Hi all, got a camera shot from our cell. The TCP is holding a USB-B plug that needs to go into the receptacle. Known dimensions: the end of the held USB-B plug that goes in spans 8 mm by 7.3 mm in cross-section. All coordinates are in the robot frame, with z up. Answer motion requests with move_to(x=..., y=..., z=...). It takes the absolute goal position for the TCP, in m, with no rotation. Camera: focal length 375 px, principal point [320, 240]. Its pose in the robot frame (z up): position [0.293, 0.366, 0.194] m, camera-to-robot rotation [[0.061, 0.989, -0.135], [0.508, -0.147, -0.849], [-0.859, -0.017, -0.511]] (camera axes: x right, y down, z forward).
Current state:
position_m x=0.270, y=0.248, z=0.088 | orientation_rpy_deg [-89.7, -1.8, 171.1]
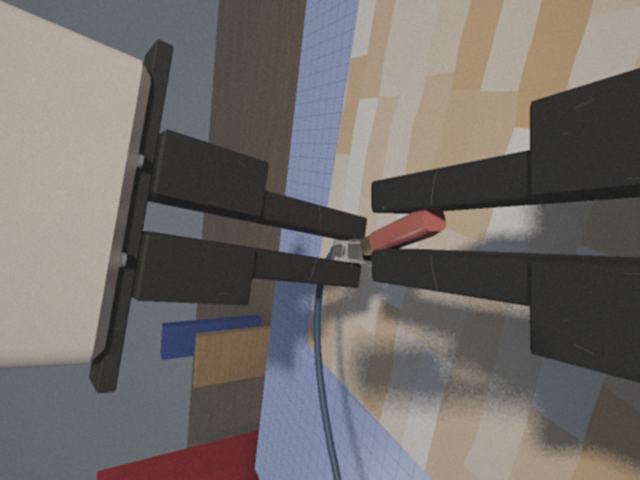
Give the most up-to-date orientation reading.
[-89.7, -1.8, 171.1]

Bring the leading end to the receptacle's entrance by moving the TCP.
move_to(x=0.271, y=0.235, z=0.078)
